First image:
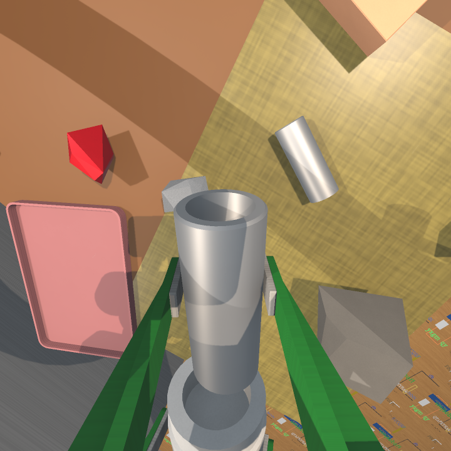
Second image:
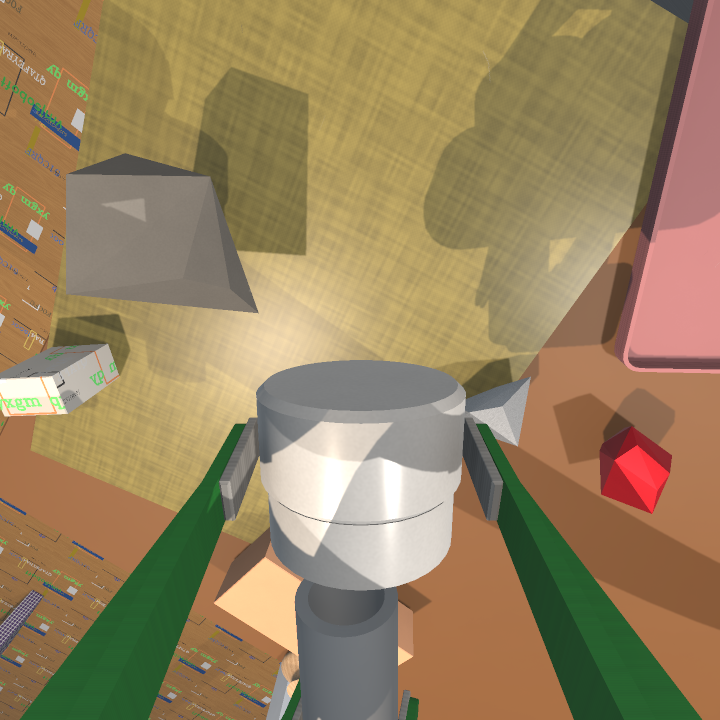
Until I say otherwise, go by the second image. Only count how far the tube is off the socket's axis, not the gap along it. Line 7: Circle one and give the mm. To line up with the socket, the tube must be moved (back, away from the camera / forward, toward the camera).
Forward, toward the camera, 1.6 mm
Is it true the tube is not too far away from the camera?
No
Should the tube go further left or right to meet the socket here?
right
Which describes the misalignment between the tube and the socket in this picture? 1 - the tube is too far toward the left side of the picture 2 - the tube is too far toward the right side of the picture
1
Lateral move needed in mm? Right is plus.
3.9 mm
